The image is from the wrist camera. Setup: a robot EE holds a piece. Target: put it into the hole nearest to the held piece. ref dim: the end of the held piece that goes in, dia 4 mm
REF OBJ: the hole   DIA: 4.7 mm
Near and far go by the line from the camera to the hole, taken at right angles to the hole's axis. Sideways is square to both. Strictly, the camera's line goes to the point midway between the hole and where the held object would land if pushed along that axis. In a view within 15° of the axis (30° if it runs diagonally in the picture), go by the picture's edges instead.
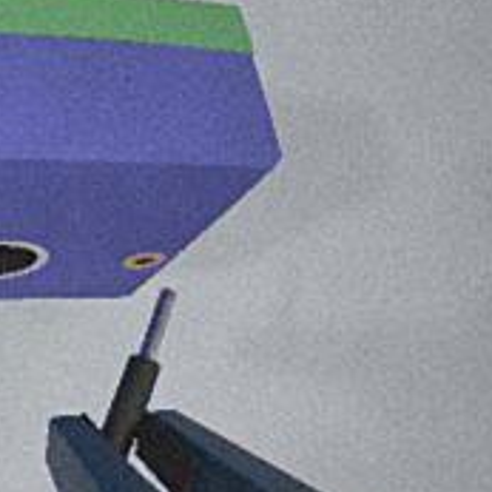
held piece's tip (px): x=169, y=290
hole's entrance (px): x=144, y=260
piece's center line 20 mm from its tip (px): x=141, y=371
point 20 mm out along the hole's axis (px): x=155, y=349
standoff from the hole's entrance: 7.1 mm
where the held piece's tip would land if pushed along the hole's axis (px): x=164, y=260
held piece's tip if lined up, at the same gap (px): x=148, y=291
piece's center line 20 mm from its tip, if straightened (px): x=180, y=380
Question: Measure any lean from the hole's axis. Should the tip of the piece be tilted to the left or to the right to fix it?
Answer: The tip should be tilted to the left.
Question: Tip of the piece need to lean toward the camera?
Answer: Yes
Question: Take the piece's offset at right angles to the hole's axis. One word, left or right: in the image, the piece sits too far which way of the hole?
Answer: right
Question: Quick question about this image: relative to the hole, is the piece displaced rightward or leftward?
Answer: It's displaced rightward.
